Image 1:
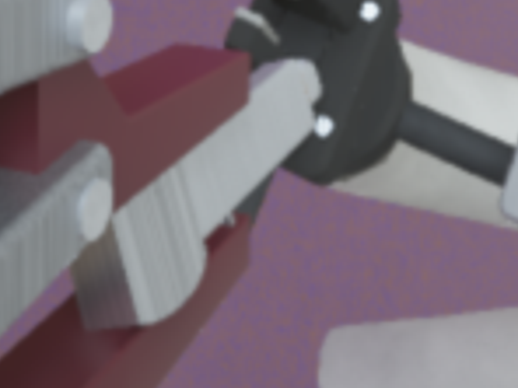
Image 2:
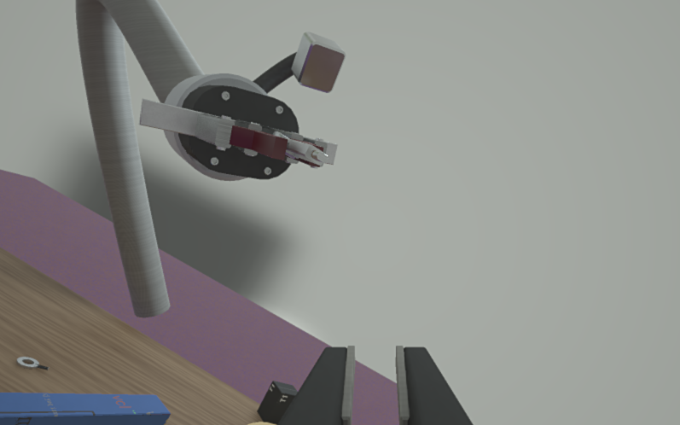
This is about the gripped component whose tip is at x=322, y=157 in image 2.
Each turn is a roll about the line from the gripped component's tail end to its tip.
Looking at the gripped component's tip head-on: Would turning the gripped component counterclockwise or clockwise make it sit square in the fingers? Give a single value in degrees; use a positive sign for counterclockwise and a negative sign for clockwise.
+18.2
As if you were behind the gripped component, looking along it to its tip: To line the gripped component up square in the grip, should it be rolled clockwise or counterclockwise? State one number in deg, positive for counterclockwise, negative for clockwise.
-18.2
